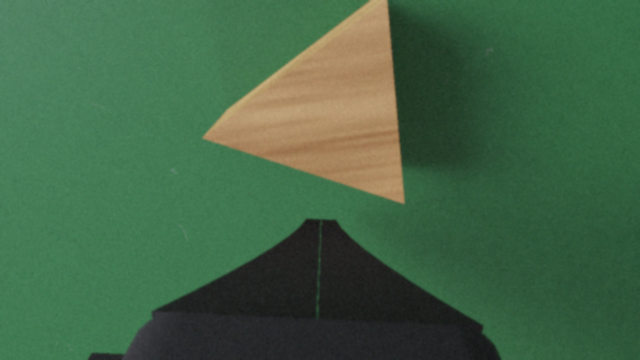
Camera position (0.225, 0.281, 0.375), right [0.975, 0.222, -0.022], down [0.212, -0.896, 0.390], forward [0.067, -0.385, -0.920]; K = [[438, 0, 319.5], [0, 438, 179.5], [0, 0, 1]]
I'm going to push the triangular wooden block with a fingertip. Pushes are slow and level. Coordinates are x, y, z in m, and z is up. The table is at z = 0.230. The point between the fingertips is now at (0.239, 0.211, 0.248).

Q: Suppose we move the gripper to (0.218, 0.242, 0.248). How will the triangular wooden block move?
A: It slides, and turns clockwise by about 20° (seen from above).

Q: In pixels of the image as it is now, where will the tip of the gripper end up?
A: (277, 127)

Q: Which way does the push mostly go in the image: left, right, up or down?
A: up

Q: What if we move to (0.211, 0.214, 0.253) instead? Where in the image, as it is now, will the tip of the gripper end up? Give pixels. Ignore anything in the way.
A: (236, 211)

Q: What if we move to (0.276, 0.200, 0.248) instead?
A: (419, 277)
